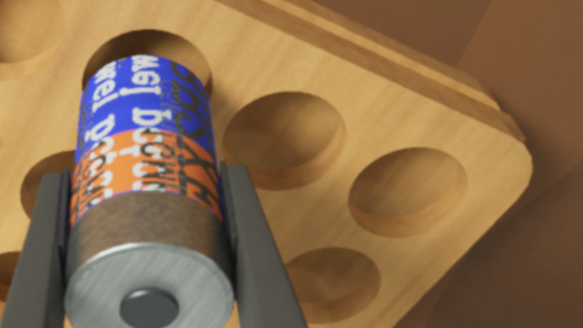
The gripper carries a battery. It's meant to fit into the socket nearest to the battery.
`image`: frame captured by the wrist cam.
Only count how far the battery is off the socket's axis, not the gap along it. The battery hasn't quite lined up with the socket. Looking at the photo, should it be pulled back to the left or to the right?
It should be pulled back to the right.

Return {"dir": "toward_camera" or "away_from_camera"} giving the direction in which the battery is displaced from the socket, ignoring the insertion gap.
{"dir": "away_from_camera"}

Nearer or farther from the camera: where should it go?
nearer

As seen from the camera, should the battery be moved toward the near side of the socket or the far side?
near

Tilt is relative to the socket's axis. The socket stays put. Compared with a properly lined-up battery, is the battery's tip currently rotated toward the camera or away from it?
The tip is rotated 2° toward the camera.

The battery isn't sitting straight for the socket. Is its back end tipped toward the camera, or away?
Away

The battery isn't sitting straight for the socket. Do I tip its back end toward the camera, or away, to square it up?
Toward
